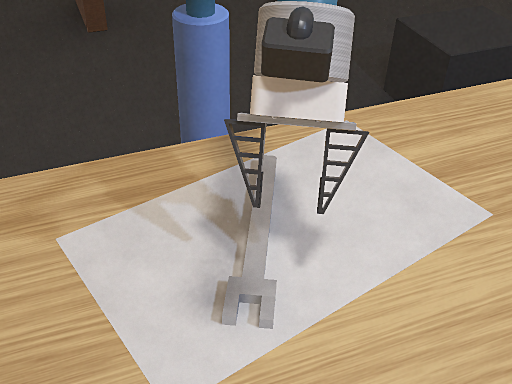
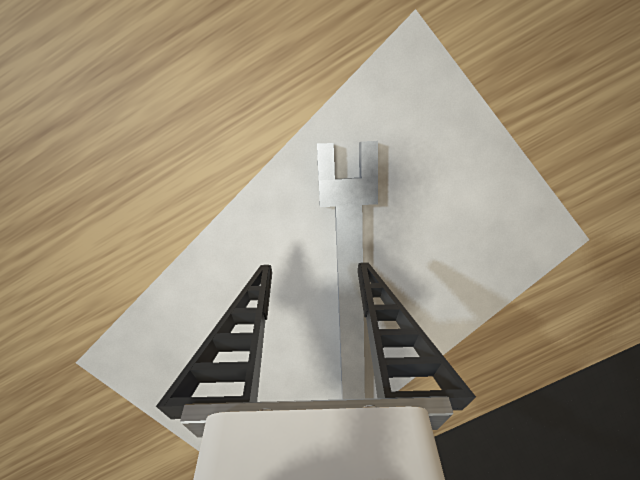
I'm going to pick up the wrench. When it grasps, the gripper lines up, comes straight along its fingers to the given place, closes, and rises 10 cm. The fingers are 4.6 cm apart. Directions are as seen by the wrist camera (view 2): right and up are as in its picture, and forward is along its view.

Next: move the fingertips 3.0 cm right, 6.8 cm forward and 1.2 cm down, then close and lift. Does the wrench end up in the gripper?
Yes

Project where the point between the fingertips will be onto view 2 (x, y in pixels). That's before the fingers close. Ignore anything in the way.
(356, 275)

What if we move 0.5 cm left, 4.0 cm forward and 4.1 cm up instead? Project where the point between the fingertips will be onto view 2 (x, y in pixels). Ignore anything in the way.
(308, 200)

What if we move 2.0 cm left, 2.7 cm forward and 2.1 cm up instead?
(284, 230)

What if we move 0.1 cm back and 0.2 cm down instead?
(314, 271)

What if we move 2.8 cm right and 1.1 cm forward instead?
(364, 266)
